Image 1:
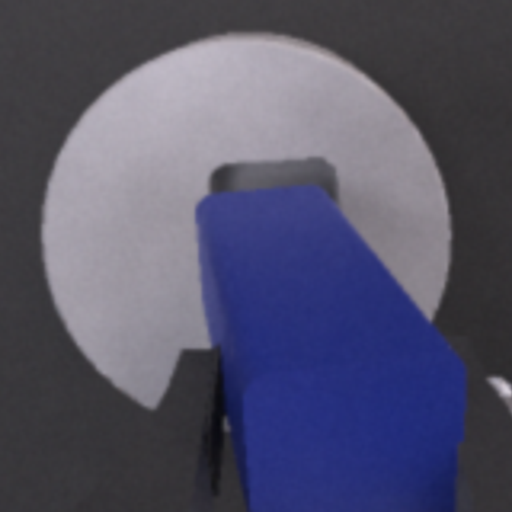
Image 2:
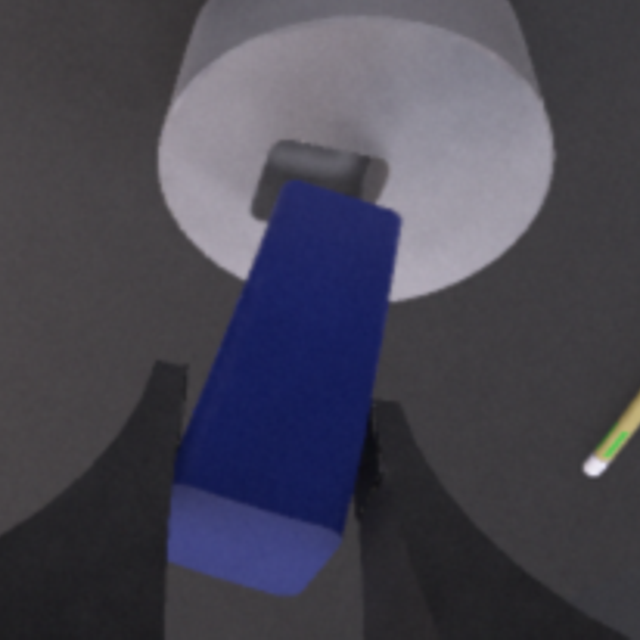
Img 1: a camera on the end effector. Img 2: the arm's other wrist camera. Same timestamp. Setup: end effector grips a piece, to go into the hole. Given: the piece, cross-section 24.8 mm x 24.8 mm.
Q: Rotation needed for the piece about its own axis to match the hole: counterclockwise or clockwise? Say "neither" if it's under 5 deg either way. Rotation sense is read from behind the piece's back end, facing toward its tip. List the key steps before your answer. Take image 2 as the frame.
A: Across its tip, its midline runs from x=268, y=219 to x=386, y=256
Matched to the hole, that would run from x=268, y=220 to x=386, y=256
So it's rolled about 1° clockwise
Answer: neither
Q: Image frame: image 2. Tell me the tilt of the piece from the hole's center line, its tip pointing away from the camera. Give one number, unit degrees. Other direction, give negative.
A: 6
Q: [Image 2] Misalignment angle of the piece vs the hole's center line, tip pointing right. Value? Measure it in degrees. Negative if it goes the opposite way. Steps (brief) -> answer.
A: Tip at x=327, y=239
50 mm back along its center line: x=273, y=426
If it were straight, that would be at x=315, y=446
The difference has a component of 43.8 px left
At about 6.41 px/mm, that's 43.8 / 6.41 = 6.8 mm
Its back end leans asin(6.8 / 50) = 8° that way, so its tip points right
Answer: 8
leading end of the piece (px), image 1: x=265, y=253
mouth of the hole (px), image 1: x=275, y=224
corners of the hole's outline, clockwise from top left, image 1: x=207, y=166, x=335, y=157, x=342, y=280, x=217, y=288
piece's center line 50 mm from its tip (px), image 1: x=317, y=369
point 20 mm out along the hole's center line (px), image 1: x=274, y=250
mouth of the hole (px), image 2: x=319, y=192
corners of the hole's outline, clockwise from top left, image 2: x=275, y=136, x=395, y=162, x=358, y=242, x=247, y=218
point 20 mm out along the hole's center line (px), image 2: x=315, y=258
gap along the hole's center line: 15.4 mm
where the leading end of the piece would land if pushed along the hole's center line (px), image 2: x=329, y=189
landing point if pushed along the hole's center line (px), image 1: x=266, y=232
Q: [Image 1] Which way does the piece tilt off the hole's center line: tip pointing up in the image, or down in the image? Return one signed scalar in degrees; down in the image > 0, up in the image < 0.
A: -3
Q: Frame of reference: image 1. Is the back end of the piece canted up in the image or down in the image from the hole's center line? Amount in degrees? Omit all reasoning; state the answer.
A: down, 3 deg
